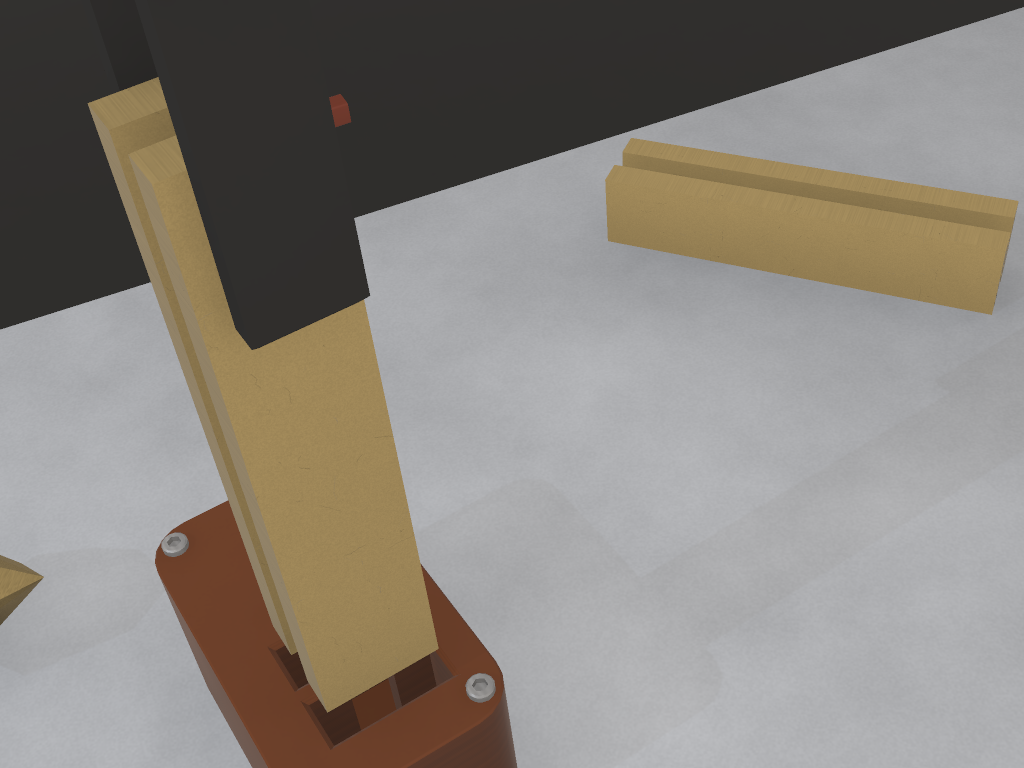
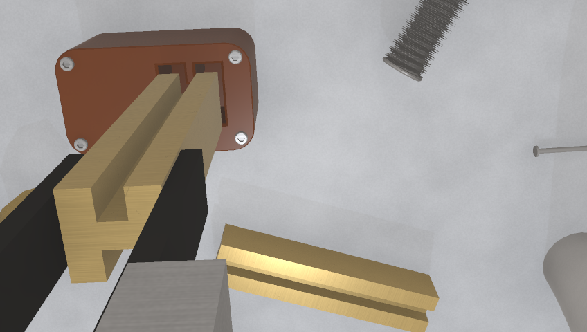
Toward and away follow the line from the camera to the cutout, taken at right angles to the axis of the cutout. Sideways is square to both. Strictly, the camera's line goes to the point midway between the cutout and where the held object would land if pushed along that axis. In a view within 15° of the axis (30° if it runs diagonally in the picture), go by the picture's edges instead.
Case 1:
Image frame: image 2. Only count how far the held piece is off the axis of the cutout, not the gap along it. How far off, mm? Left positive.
-0.8 mm
